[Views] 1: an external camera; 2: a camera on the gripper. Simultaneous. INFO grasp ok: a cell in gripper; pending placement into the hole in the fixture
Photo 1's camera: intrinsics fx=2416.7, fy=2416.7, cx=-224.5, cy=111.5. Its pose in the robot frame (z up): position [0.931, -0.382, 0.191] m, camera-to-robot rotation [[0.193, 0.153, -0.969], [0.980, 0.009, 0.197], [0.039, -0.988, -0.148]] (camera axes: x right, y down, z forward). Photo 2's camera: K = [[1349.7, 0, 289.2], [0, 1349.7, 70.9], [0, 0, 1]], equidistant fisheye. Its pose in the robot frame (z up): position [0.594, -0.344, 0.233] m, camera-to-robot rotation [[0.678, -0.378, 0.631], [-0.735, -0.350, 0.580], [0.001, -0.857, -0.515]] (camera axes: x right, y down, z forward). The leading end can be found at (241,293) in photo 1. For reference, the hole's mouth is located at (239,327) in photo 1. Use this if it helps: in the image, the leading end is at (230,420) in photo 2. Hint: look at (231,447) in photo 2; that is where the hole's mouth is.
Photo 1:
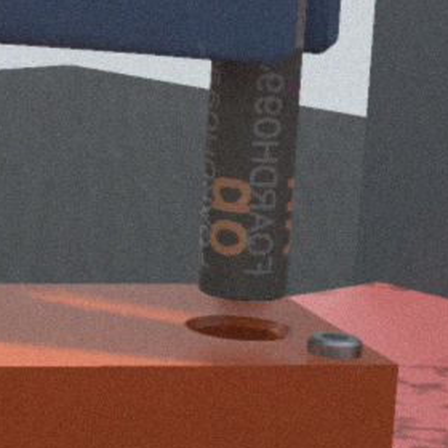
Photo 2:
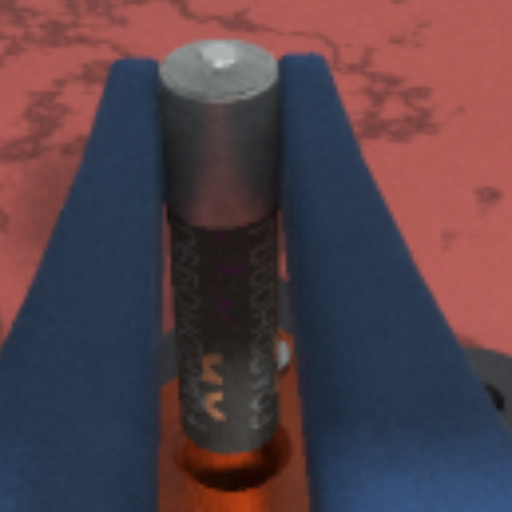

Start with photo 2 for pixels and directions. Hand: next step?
It's lined up and straight, so push it straight in.
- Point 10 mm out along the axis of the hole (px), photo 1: (245,246)
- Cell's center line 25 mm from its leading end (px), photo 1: (255,86)
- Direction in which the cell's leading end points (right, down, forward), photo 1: [-0.04, 0.99, 0.15]
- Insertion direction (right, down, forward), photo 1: [-0.04, 0.99, 0.15]
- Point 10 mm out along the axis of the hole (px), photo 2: (229,382)
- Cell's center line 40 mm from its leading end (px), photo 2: (219,104)
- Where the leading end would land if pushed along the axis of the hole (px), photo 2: (231,447)
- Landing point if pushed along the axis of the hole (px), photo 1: (239,327)

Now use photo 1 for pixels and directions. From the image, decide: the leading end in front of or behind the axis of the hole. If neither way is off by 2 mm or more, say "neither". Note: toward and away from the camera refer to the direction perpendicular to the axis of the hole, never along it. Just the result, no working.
neither
